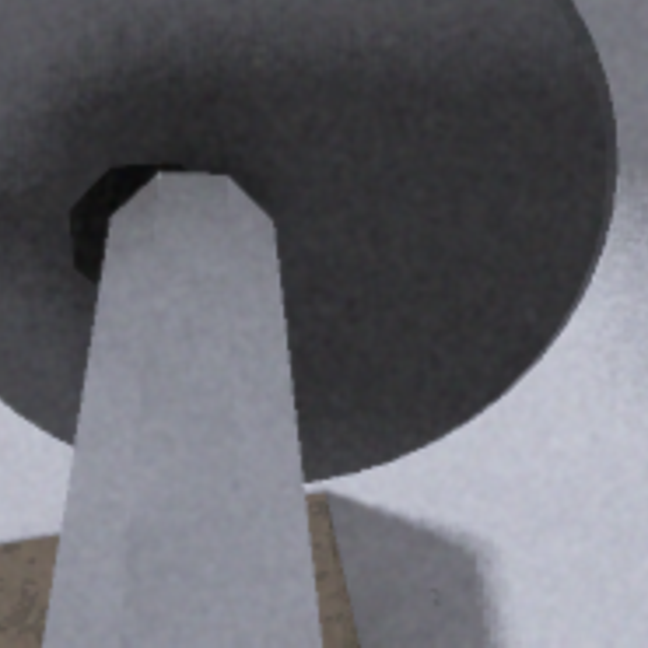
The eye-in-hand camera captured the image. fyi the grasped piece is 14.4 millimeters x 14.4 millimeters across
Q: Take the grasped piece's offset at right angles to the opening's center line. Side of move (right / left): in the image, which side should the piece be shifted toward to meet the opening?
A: Left
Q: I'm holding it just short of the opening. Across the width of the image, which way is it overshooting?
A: To the right.
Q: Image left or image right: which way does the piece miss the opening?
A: Image right
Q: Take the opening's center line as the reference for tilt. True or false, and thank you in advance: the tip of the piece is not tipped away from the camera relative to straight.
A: False
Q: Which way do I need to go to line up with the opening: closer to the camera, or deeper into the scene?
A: Deeper into the scene.
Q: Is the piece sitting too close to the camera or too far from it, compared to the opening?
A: Too close
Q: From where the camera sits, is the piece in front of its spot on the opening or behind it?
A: in front
